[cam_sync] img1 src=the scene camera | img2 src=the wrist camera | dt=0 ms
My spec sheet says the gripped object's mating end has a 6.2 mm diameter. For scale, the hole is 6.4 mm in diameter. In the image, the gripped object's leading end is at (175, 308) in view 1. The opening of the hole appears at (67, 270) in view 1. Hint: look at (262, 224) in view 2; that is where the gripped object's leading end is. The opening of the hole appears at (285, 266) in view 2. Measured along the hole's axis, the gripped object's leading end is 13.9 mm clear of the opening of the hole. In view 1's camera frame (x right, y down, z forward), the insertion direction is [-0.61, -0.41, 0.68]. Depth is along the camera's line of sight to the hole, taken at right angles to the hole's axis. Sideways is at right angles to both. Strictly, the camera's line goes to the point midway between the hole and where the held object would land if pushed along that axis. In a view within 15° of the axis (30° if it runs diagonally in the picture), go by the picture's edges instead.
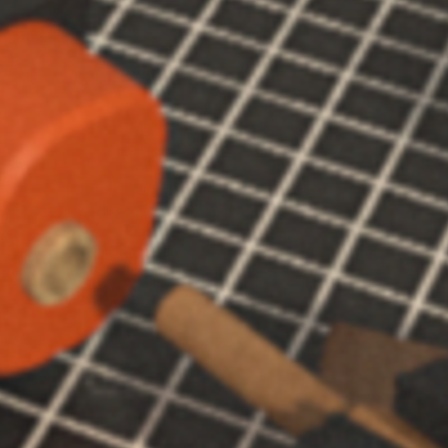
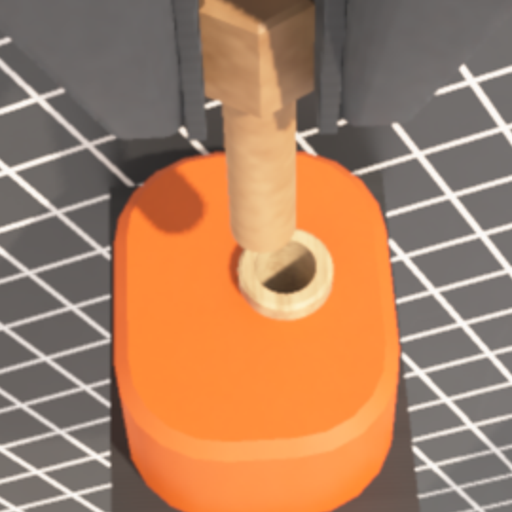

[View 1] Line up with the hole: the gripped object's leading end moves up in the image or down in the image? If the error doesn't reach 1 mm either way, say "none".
down

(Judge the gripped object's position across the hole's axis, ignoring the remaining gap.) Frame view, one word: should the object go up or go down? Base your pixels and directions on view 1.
down

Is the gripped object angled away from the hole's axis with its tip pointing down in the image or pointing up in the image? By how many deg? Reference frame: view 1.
0°
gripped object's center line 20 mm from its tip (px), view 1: (314, 415)
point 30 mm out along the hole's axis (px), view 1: (267, 425)
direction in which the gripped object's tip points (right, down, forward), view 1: [-0.61, -0.41, 0.68]
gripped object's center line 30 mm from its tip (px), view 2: (256, 30)
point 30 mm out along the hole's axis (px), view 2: (283, 96)
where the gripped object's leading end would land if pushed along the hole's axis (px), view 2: (265, 296)
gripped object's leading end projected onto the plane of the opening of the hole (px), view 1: (85, 239)

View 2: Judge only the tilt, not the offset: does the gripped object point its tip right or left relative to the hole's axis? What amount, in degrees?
0°

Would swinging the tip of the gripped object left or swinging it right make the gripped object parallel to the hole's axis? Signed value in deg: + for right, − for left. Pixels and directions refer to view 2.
0
